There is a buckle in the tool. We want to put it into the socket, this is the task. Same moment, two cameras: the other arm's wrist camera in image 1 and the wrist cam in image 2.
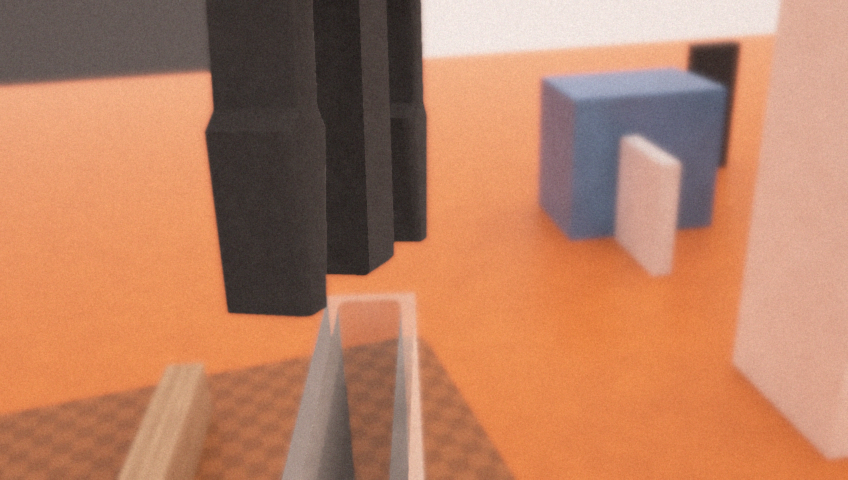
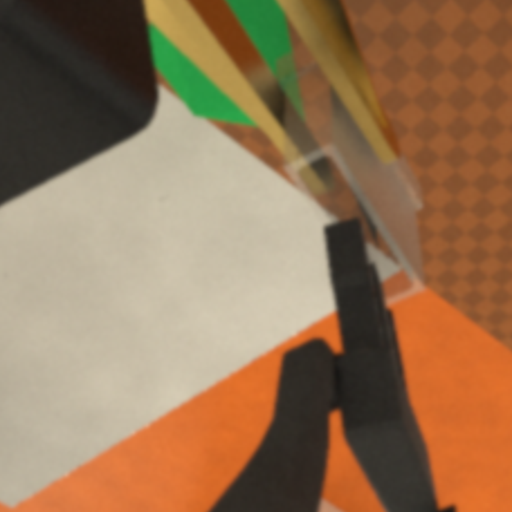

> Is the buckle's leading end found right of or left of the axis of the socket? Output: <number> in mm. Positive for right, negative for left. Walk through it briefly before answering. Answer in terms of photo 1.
Leading end at (347, 267), socket at (357, 390)
Gap along the axis ≈ 13.5 mm
Pushed straight in, it lands at (358, 390)
Its miss has a component of 0.7 px right
Scale that way ≈ 10.16 px/mm
Offset = 0.7 / 10.16 = 0.1 mm
Answer: +0.1

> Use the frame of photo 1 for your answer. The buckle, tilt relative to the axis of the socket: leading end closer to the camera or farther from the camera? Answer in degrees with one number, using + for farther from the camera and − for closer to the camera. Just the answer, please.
-13

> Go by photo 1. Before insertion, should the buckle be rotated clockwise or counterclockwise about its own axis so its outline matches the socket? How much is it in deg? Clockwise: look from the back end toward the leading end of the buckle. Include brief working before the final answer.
Across its leading end, its midline runs from (312, 266) to (382, 268)
Matched to the socket, that would run from (310, 268) to (384, 266)
So it's rolled about 14° clockwise
Answer: counterclockwise, 14°

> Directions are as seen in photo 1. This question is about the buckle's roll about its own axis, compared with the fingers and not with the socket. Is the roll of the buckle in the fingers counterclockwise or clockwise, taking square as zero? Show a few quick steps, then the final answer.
Across its leading end, its midline runs from (312, 266) to (382, 268)
Square in the fingers, that would run from (309, 268) to (384, 266)
So it's rolled about 17° clockwise
Answer: clockwise

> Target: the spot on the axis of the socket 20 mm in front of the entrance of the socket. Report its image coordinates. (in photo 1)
(340, 201)

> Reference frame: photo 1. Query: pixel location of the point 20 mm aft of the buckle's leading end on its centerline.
(337, 44)

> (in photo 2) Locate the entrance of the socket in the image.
(359, 232)

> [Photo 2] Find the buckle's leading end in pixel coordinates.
(361, 275)

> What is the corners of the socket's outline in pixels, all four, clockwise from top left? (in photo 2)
(294, 170), (329, 153), (415, 287), (384, 300)

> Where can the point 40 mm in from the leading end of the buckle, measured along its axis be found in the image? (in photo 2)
(392, 456)

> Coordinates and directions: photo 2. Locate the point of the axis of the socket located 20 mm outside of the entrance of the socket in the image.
(362, 297)

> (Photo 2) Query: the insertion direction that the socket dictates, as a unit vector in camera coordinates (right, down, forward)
[-0.06, -0.77, 0.63]

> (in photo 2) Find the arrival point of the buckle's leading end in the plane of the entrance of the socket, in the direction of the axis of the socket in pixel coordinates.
(358, 232)
